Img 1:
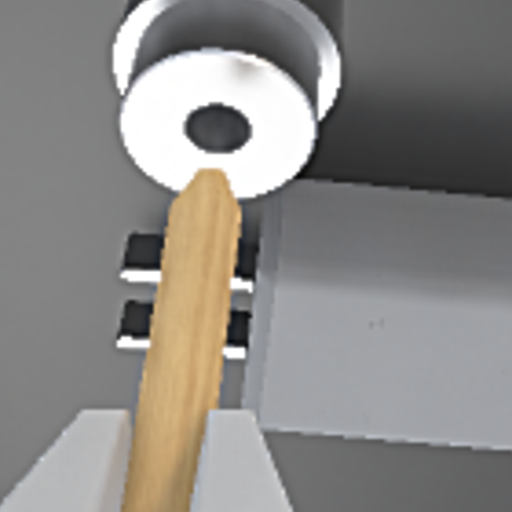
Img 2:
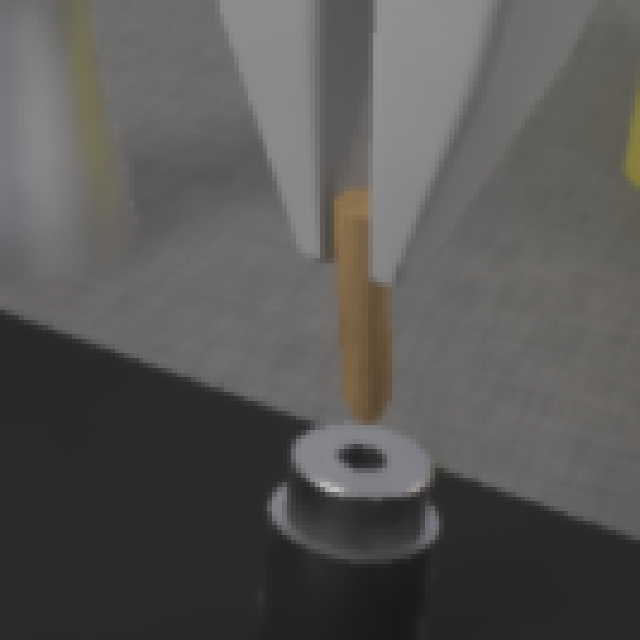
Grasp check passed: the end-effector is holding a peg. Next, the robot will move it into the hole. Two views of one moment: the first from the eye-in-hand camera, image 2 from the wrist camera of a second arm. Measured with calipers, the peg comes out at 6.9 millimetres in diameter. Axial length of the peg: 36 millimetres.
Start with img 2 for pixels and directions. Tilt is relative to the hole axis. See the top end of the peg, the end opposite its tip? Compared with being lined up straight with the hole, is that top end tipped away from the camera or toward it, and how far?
Toward the camera, 10.9 degrees.
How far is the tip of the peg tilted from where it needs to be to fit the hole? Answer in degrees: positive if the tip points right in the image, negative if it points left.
+7.7°
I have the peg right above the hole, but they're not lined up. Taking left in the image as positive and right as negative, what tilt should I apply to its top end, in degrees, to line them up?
-7.7°
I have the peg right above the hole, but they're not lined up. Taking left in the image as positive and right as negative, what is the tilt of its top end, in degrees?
7.7°
